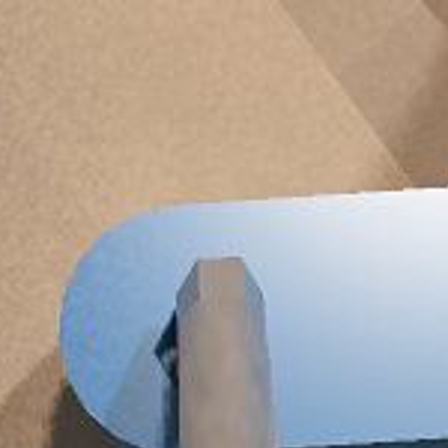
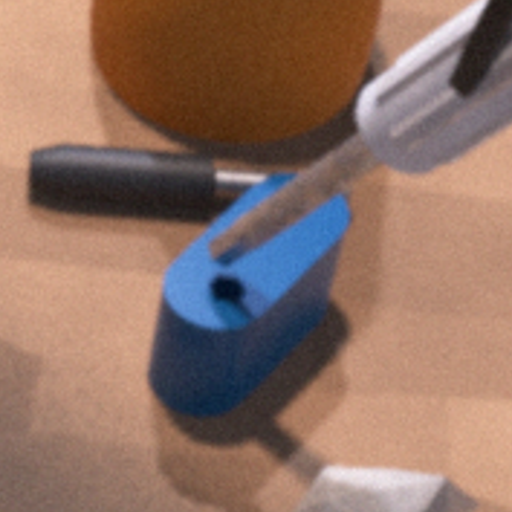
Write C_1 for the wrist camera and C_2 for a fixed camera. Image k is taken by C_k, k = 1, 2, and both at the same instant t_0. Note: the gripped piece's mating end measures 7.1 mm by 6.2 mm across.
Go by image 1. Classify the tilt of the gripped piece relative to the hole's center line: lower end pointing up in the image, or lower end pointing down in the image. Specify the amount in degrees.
up, 28°
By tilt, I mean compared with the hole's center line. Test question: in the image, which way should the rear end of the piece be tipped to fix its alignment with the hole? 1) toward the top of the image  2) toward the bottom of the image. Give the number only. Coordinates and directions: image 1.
1
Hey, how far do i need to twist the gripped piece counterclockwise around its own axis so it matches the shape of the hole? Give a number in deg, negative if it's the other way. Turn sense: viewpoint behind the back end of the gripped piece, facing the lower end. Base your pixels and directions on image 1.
4
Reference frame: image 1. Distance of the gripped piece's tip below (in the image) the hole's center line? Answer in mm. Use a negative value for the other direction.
-4.0
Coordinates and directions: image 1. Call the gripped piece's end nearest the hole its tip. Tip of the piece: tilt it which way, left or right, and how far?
2° to the right
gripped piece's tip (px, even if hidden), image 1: (219, 291)
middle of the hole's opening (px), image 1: (199, 349)
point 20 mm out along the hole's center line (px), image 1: (193, 320)
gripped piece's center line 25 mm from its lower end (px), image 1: (226, 411)
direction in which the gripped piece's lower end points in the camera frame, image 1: [-0.03, -0.53, 0.84]
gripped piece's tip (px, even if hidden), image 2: (221, 252)
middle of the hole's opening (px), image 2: (227, 288)
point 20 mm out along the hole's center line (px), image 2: (241, 221)
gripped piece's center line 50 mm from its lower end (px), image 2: (362, 154)
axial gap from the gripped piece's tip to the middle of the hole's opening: 6.5 mm
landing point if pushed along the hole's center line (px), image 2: (217, 273)
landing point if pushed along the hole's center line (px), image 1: (220, 301)
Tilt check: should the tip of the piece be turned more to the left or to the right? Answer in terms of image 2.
right
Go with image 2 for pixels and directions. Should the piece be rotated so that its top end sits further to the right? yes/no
no
